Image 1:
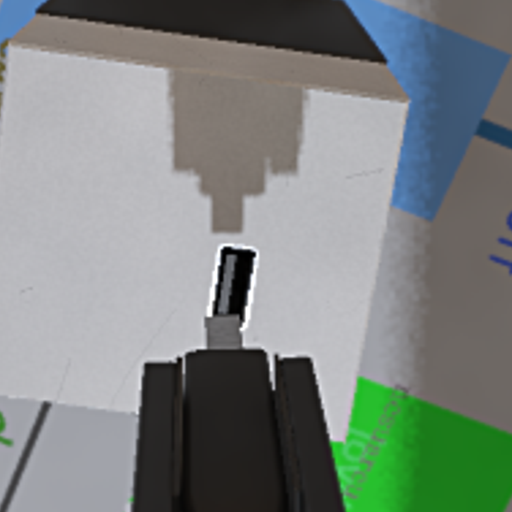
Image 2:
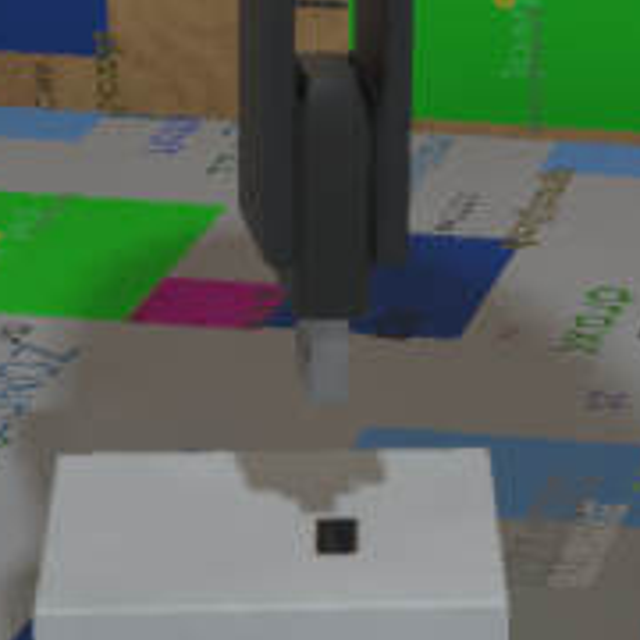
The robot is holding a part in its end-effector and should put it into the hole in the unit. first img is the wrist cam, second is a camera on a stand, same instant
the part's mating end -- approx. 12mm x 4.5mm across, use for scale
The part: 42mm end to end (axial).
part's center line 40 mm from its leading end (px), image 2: (325, 81)
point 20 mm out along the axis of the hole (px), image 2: (332, 390)
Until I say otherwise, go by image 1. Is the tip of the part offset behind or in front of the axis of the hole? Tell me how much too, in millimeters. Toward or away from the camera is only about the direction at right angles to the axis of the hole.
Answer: in front, 0.5 mm
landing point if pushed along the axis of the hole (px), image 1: (223, 284)
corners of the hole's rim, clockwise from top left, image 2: (316, 518), (356, 518), (357, 554), (316, 554)
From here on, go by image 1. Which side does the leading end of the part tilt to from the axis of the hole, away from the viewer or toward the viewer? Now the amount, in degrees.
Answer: toward, 1°
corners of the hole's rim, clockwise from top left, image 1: (221, 245), (256, 250), (243, 328), (209, 323)
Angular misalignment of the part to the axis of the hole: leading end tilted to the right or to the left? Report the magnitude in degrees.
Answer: left, 2°
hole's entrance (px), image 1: (232, 287)
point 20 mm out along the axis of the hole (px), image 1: (233, 359)
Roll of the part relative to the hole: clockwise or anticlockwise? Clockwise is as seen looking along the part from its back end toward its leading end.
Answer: anticlockwise
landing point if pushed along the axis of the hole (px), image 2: (325, 535)
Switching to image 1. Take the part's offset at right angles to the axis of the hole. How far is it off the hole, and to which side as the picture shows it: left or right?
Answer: 1.4 mm to the left
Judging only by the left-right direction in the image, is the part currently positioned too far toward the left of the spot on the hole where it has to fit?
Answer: Yes
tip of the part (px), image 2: (321, 388)
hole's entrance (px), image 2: (336, 536)
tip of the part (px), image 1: (223, 357)
